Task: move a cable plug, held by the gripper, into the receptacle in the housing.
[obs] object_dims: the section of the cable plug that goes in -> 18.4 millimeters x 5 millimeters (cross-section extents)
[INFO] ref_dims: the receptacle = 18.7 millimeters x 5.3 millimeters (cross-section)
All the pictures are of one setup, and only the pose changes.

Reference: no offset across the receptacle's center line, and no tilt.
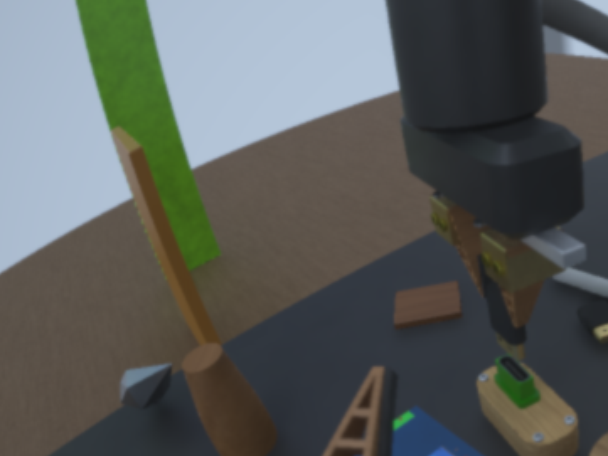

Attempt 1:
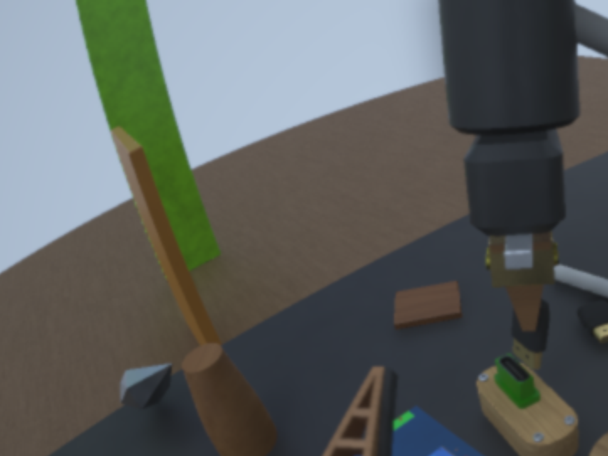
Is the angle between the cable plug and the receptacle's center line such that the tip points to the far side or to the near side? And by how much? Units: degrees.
9° to the near side
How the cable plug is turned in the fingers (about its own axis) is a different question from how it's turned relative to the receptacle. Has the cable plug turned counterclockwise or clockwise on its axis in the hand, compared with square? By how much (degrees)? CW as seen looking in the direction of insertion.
32° counterclockwise
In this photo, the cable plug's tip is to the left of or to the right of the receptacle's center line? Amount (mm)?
6 mm right
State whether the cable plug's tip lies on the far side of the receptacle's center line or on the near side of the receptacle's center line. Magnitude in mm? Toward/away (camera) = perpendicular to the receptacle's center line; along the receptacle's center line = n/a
3 mm to the far side
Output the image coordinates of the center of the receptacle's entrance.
[513, 368]
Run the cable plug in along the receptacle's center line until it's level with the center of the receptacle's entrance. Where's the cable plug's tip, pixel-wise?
[526, 362]

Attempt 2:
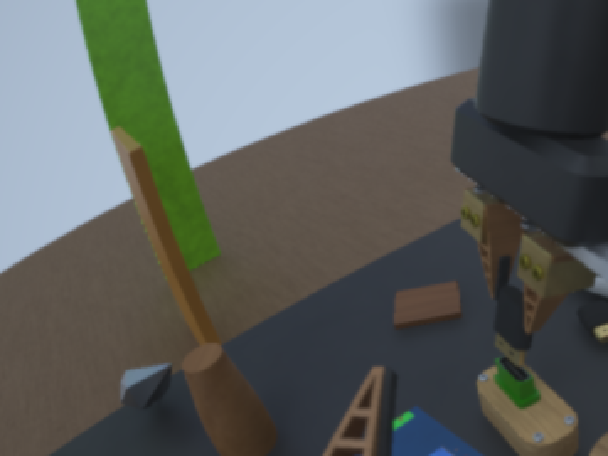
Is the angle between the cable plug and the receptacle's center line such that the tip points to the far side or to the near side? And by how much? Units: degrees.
1° to the near side
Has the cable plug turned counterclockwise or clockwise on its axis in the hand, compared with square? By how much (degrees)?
3° counterclockwise
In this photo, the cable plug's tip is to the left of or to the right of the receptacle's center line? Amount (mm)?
1 mm left
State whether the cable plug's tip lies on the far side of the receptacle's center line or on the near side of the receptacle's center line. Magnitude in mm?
1 mm to the far side
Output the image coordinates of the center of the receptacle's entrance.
[513, 368]
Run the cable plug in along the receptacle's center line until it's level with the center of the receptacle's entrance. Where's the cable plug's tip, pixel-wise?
[511, 366]

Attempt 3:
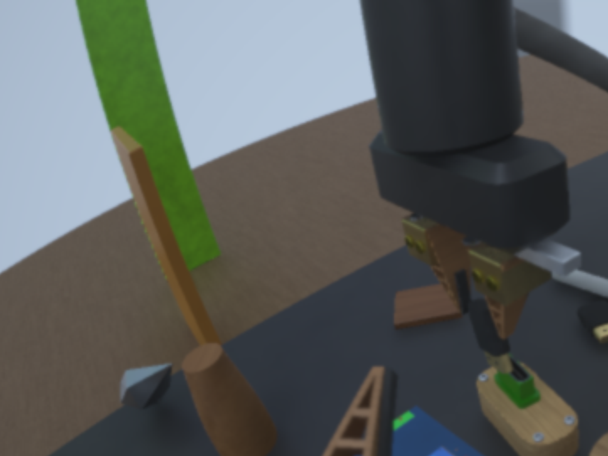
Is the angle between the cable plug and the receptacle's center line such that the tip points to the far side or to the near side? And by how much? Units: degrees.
16° to the near side
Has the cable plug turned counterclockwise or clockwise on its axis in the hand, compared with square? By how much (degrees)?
13° clockwise
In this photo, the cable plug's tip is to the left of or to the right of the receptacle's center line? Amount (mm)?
6 mm left
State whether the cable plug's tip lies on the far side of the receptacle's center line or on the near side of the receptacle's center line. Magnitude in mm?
3 mm to the near side
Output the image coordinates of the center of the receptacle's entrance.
[513, 368]
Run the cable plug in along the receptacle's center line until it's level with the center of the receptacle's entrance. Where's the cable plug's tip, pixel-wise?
[501, 374]

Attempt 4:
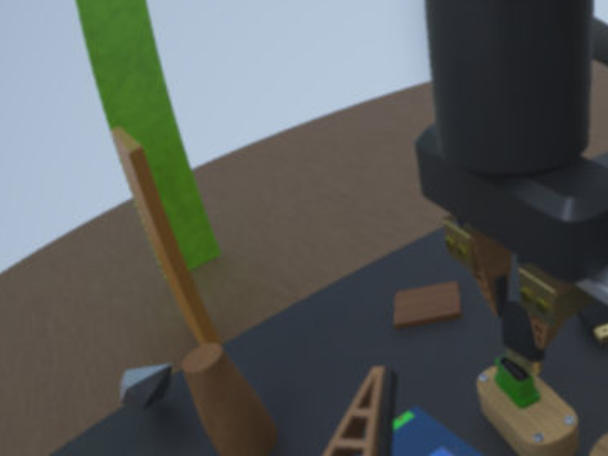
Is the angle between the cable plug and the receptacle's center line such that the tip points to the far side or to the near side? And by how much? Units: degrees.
7° to the far side
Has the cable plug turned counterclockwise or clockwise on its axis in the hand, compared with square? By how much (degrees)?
6° counterclockwise
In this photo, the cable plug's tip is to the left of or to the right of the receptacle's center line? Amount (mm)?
5 mm right
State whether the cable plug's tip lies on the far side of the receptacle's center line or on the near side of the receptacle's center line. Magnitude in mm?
0 mm
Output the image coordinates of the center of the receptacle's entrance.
[513, 368]
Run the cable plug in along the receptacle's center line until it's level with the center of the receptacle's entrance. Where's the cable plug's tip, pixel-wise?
[524, 366]
